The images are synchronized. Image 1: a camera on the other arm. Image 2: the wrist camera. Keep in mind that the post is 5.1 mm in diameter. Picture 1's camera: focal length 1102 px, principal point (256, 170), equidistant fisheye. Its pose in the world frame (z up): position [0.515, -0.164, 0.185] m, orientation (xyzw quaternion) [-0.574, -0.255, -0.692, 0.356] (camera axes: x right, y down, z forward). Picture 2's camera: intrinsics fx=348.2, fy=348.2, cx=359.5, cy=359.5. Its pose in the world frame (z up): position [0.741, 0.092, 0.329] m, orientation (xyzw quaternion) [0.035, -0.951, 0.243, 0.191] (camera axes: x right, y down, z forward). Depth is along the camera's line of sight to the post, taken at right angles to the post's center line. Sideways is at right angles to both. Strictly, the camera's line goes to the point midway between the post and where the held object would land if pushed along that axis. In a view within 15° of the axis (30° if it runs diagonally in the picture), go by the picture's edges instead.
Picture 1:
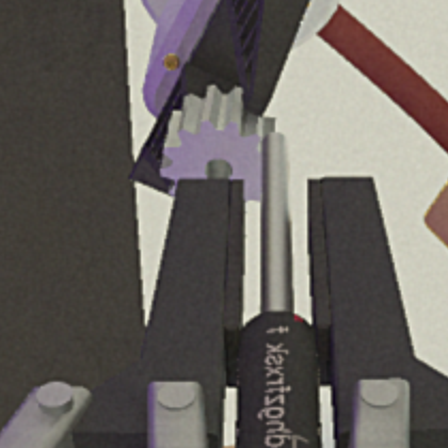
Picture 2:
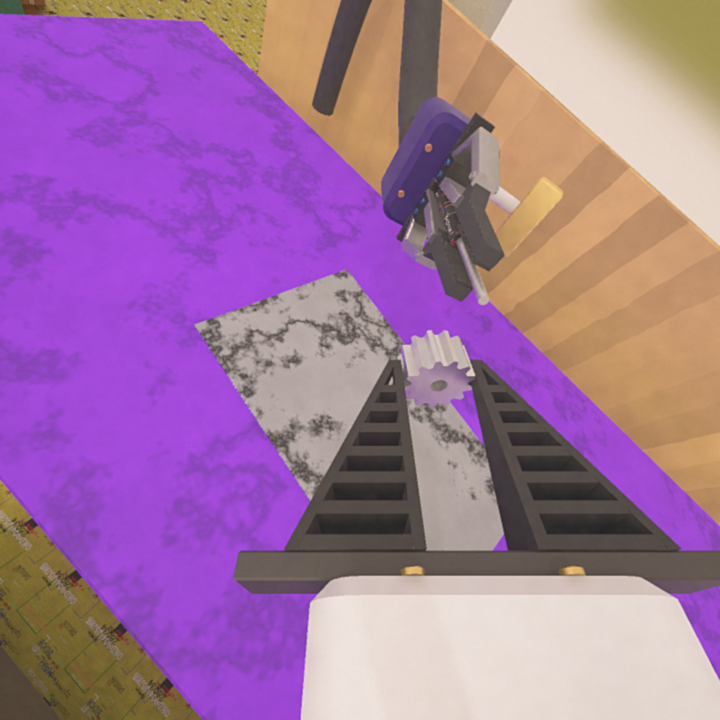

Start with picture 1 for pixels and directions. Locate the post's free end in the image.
(275, 144)
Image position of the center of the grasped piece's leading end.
(218, 170)
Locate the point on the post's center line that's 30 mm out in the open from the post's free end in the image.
(274, 72)
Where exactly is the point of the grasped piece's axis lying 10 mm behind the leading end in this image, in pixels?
(222, 147)
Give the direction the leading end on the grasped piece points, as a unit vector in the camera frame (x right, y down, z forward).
[-0.05, 0.55, -0.84]
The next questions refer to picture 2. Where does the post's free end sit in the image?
(483, 300)
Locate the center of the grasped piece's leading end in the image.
(430, 355)
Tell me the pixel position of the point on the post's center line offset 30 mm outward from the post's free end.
(501, 345)
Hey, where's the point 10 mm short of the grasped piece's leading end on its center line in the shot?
(435, 373)
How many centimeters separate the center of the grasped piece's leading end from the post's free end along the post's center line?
3.68 cm
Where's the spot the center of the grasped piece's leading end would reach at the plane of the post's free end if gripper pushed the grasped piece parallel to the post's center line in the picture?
(419, 297)
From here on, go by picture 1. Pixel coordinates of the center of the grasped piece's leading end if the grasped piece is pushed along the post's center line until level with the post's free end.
(211, 267)
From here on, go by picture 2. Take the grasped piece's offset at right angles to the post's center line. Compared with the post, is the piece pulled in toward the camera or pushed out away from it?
Pulled in
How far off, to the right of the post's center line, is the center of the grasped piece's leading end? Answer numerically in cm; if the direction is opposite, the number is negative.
-2.74
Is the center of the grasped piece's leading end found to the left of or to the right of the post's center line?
Left
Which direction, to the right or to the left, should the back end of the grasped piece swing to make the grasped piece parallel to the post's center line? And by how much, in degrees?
3 degrees left
